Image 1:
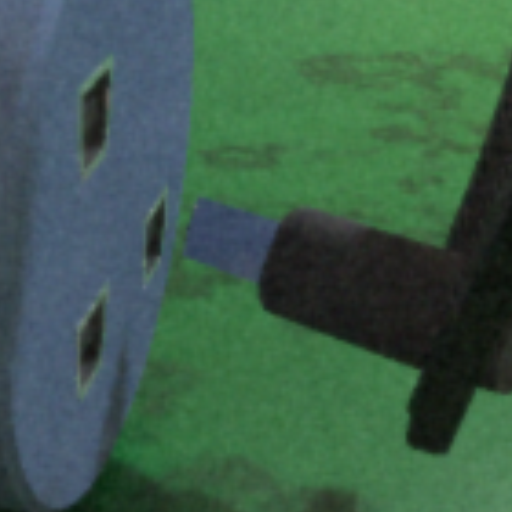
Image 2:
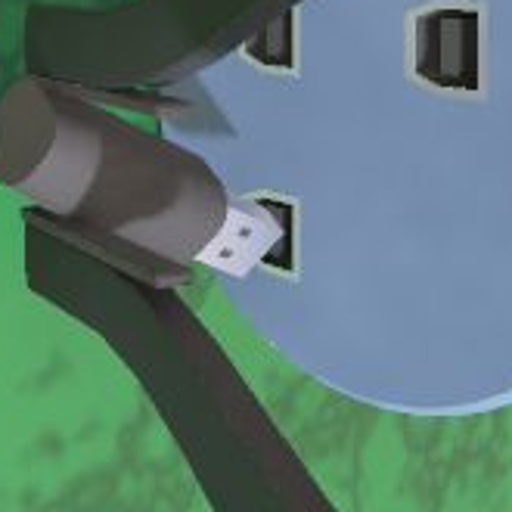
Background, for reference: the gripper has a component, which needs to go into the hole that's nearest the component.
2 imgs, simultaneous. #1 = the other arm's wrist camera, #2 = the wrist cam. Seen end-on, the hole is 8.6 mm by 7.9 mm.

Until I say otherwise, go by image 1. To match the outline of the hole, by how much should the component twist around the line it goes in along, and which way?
Anticlockwise, 31°.

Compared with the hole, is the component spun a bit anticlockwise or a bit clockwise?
clockwise

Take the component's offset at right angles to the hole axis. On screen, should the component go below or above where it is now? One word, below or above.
below

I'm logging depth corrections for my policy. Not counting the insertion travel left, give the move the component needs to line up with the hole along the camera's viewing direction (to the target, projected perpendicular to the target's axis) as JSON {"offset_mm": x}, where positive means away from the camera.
{"offset_mm": 2}

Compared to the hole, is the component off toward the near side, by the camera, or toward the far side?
Toward the near side, 2 mm.

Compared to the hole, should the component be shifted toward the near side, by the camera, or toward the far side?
Toward the far side, 2 mm.

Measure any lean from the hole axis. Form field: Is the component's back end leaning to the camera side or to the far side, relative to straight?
The back end leans 22° to the camera side.

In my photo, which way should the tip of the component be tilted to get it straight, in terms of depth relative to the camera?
Toward the camera

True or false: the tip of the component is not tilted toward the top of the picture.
False

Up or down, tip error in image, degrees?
Up 9°

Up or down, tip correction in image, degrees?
Down 9°
